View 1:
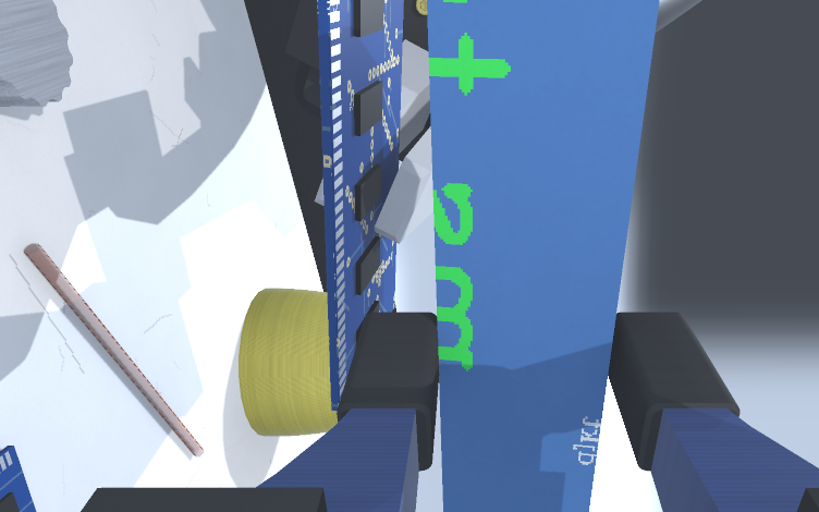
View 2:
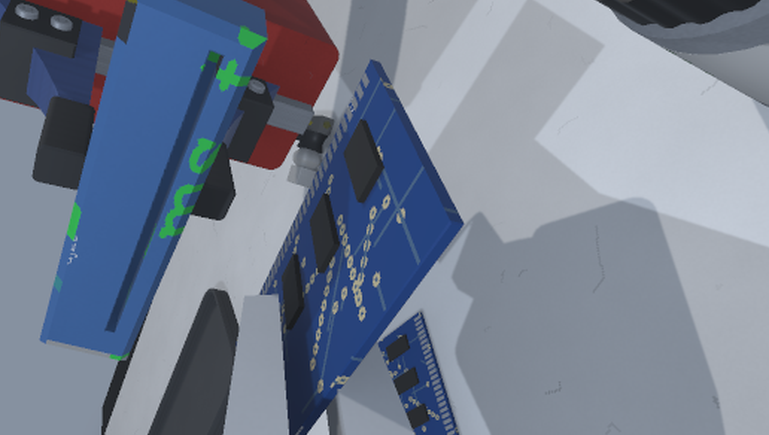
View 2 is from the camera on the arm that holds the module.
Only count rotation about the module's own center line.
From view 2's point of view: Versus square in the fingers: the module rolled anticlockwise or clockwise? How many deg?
clockwise, 20.6°
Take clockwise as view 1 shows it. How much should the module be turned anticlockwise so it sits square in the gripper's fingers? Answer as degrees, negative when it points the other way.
-20.6
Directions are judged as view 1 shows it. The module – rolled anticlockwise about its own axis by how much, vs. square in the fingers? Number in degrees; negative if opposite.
20.6
